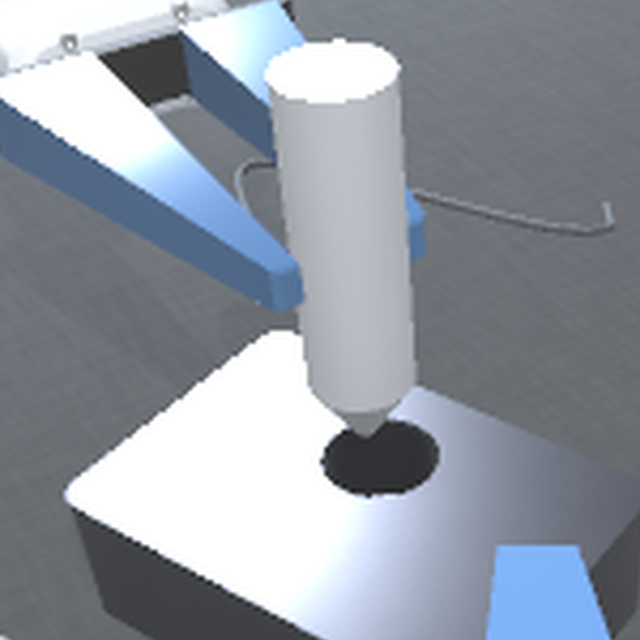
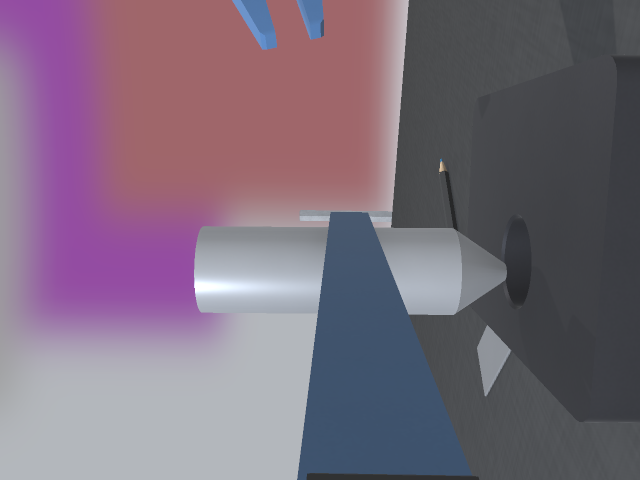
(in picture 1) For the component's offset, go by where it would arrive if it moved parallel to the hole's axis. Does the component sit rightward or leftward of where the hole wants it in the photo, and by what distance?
Leftward, 3.0 mm
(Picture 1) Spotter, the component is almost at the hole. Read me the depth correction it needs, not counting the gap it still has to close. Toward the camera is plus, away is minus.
+5.6 mm
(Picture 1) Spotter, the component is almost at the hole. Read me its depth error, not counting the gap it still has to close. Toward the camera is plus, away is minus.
-5.6 mm
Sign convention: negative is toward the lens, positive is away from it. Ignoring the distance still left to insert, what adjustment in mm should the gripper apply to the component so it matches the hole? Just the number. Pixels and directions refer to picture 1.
-5.6
